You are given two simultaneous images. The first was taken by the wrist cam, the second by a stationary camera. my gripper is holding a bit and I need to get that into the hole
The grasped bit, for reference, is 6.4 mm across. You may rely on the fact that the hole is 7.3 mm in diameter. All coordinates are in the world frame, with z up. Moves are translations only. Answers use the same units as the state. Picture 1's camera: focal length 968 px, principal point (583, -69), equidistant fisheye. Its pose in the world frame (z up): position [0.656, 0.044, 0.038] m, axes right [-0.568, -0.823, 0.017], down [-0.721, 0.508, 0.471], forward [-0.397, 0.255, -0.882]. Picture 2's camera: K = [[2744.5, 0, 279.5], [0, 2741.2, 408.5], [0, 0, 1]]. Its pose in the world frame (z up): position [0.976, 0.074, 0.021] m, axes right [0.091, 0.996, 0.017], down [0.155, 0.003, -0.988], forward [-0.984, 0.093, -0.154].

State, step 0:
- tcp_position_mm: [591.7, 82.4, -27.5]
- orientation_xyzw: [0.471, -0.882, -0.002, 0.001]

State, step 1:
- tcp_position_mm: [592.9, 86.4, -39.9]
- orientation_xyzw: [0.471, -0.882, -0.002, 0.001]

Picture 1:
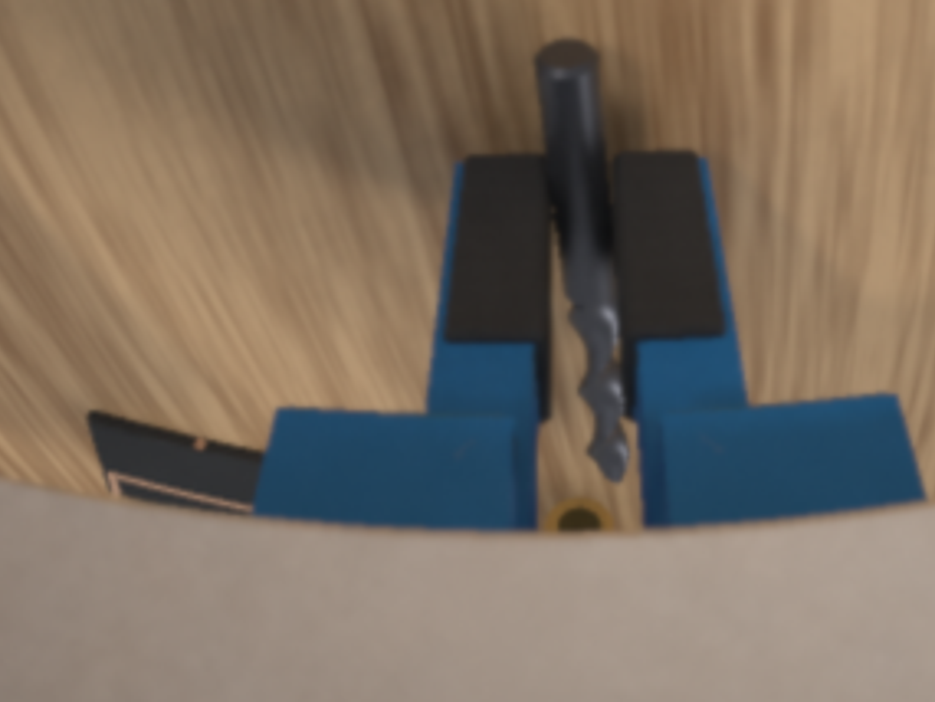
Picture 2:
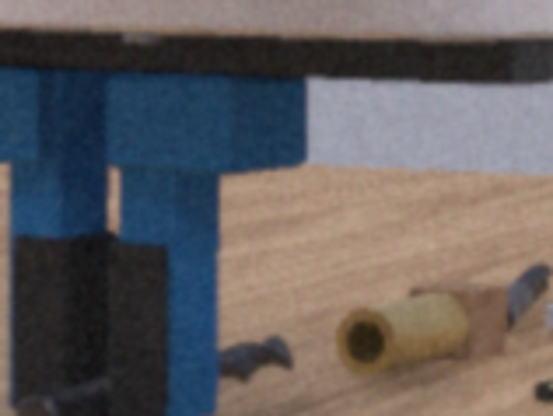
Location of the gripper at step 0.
[591.7, 82.4, -27.5]
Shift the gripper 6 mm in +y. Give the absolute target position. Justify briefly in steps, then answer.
Now at [592.9, 86.4, -39.9]
Move by [0.0, 6.0, 0.0]
x: 592.9 + 0.0 = 592.9
y: 86.4 + 6.0 = 92.4
z: -39.9 + 0.0 = -39.9
=> [592.9, 92.4, -39.9]
